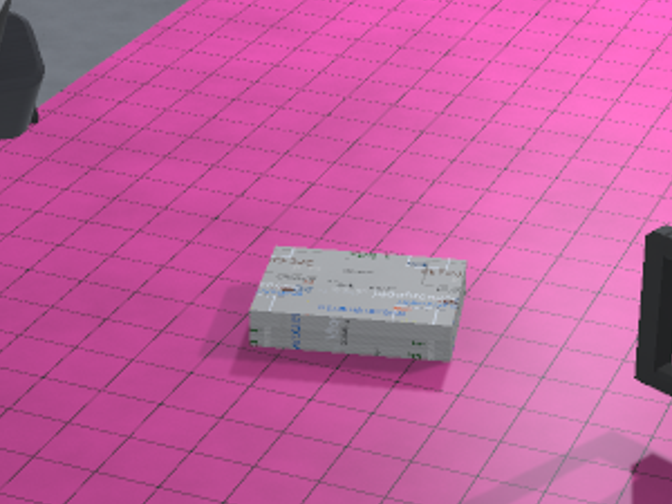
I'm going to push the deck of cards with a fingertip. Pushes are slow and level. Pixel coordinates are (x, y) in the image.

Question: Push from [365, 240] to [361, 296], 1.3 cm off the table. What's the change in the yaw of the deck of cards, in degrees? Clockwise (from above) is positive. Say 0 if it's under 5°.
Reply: 0
